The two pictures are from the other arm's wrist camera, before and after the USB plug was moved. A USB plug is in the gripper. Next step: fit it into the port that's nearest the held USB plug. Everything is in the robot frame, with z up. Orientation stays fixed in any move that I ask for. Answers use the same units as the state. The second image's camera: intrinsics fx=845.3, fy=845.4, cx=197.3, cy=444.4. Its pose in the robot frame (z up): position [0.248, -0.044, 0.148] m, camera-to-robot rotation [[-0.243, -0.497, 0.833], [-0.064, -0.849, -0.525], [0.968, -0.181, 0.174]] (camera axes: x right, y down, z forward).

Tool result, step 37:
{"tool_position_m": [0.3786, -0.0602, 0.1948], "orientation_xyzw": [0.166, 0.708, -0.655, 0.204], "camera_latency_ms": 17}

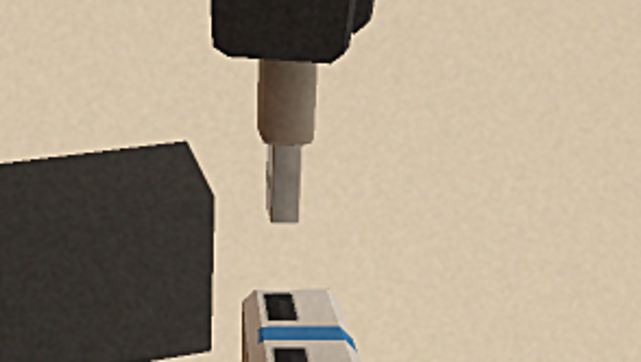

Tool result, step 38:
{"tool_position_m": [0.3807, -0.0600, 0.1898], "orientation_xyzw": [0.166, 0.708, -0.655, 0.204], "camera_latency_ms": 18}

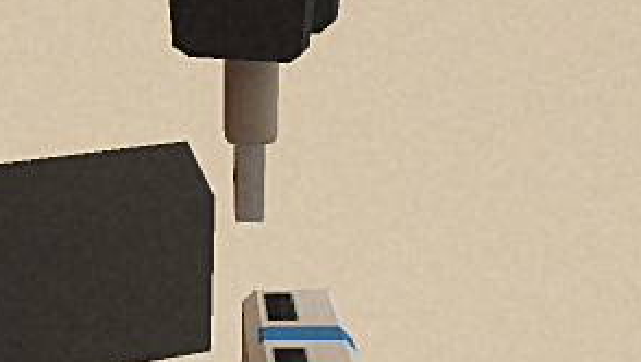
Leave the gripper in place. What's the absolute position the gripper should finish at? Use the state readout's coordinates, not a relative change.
[0.3807, -0.0600, 0.1898]
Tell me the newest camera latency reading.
18 ms
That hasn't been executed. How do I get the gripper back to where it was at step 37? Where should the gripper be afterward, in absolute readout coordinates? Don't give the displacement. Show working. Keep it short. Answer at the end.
Now at [0.3807, -0.0600, 0.1898]
Move by [-0.0021, -0.0002, 0.0050]
x: 0.3807 - 0.0021 = 0.3786
y: -0.0600 - 0.0002 = -0.0602
z: 0.1898 + 0.0050 = 0.1948
So: [0.3786, -0.0602, 0.1948]
